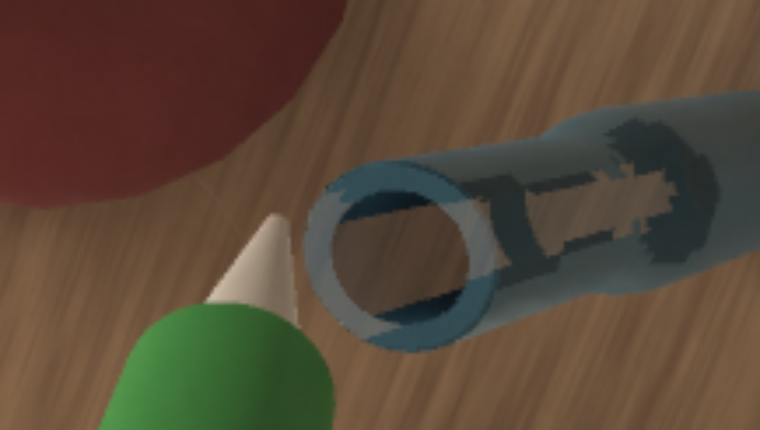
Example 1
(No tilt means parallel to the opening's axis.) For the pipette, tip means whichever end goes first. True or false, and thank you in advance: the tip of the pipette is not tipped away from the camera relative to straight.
False
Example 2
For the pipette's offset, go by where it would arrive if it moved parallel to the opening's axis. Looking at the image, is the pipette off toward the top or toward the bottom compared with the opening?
It's off toward the top of the image.
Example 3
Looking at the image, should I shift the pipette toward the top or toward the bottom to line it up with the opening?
Shift it toward the bottom of the image.
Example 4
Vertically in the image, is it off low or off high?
High
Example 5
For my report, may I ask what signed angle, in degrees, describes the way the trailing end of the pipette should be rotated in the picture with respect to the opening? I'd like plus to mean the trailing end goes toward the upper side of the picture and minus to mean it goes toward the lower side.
+11.9°
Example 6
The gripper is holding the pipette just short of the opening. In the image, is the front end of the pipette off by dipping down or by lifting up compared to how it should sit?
up
